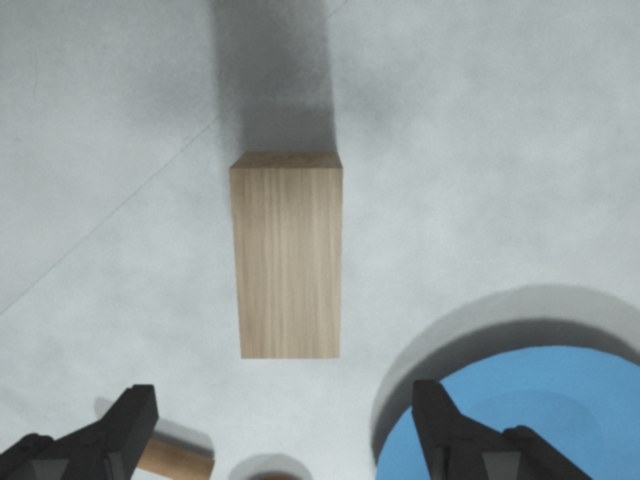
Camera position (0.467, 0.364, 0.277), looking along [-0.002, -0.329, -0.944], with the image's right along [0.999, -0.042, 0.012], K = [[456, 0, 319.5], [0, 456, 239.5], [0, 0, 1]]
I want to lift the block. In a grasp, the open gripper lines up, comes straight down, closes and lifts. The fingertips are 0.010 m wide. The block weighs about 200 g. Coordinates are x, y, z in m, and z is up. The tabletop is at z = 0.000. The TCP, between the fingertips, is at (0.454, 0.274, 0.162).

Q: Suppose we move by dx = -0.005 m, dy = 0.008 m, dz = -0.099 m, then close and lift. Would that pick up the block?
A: No.
